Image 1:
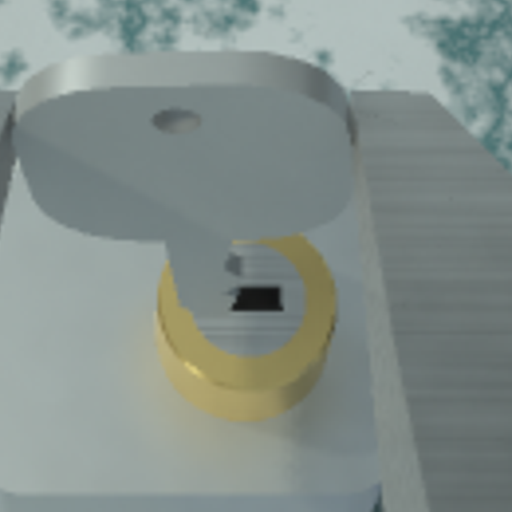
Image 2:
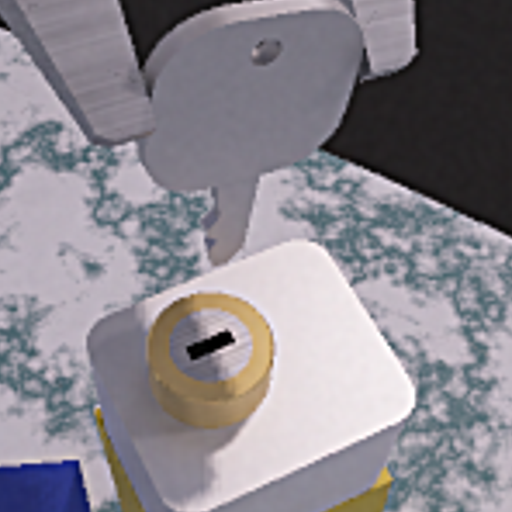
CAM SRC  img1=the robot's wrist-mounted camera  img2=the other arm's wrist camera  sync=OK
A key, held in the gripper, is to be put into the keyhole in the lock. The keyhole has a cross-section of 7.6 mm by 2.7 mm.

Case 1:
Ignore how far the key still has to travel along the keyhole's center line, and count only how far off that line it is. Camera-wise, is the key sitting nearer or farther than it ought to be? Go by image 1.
nearer

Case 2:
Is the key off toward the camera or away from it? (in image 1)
toward

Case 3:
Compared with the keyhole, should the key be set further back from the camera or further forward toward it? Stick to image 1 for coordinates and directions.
Further back

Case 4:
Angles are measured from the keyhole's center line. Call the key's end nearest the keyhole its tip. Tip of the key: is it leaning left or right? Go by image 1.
Right.

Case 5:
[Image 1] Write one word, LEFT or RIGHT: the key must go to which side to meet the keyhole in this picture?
RIGHT

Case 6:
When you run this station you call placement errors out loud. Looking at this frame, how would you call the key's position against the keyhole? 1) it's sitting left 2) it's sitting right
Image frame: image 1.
1

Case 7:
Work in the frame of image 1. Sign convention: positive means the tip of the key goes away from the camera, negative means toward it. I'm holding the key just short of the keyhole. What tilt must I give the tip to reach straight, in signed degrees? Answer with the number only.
-2

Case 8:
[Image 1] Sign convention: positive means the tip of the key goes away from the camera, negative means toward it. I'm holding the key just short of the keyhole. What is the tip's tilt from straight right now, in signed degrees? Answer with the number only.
2
